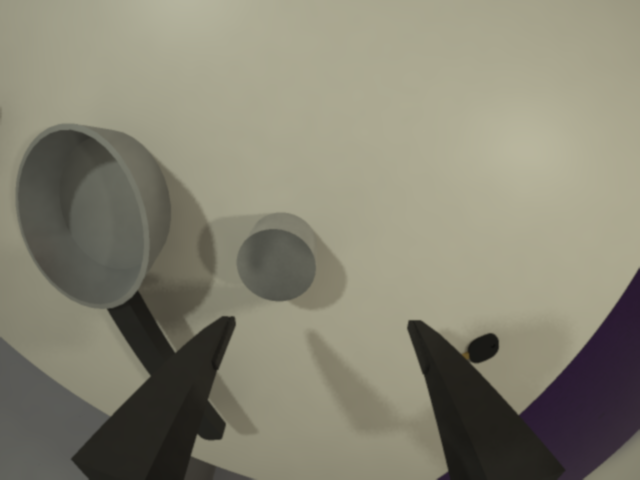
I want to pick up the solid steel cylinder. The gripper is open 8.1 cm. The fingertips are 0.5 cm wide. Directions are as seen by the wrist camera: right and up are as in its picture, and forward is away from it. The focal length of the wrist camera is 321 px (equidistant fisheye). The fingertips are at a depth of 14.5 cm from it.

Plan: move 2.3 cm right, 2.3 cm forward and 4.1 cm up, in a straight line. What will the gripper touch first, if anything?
The solid steel cylinder

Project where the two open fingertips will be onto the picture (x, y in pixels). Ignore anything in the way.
[288, 234] and [438, 237]

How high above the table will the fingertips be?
2.2 cm

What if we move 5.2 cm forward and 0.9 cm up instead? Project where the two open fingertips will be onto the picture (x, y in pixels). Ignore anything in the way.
[256, 286] and [385, 289]

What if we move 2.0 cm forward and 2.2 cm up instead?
[244, 270] and [398, 273]
